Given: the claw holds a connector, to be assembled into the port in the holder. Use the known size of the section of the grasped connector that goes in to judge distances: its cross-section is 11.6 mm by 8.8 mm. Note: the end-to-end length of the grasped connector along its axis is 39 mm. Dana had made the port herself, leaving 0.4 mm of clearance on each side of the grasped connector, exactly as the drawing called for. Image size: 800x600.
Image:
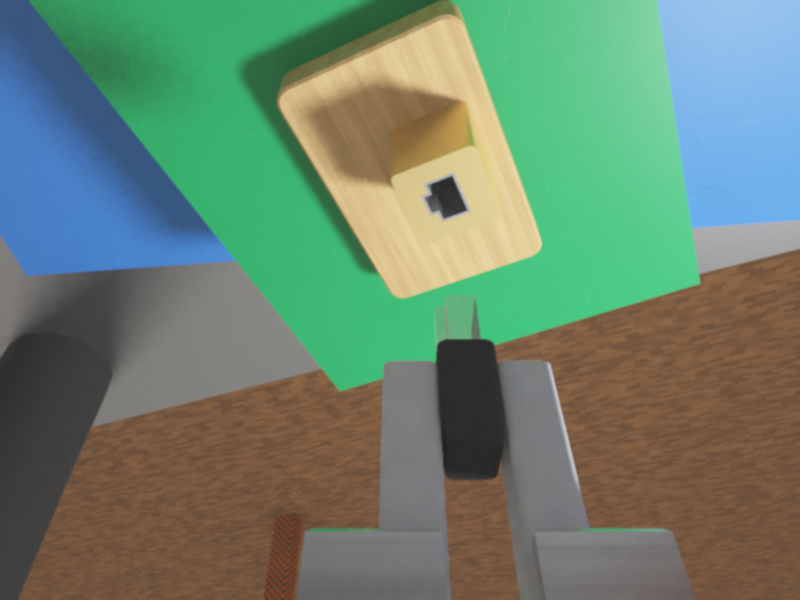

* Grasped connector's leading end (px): (458, 313)
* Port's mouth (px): (447, 197)
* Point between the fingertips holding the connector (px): (464, 376)
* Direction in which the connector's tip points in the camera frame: [0.00, -0.68, 0.74]
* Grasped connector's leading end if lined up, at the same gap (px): (460, 302)
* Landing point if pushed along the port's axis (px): (446, 208)
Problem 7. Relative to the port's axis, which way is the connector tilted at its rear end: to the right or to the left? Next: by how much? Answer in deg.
0.5° left
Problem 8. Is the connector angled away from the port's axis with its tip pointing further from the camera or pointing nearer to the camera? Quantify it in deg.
0.4° nearer
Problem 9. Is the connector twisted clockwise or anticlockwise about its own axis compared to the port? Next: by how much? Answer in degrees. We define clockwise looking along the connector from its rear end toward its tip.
23.9° clockwise
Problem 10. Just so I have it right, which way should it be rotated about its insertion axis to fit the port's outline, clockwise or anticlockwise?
Anticlockwise
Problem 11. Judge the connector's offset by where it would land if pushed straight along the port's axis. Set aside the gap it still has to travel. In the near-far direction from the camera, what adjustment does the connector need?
Move it nearer the camera.
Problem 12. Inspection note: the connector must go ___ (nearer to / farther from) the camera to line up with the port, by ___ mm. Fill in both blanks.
Nearer to, 3.3 mm
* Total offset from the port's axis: 3.3 mm
